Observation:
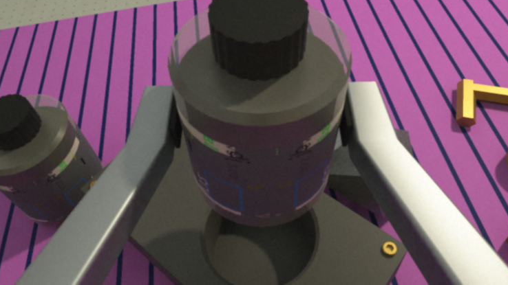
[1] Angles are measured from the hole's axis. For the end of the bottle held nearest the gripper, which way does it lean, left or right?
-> right
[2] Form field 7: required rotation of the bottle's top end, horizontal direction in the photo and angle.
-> Left, 4°
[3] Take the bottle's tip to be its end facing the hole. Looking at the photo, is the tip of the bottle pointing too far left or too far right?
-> It's pointing too far left.
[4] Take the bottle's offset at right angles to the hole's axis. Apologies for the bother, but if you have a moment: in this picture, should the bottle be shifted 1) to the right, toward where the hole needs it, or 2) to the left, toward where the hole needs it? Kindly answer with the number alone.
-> 2
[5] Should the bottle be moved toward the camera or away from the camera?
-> toward the camera
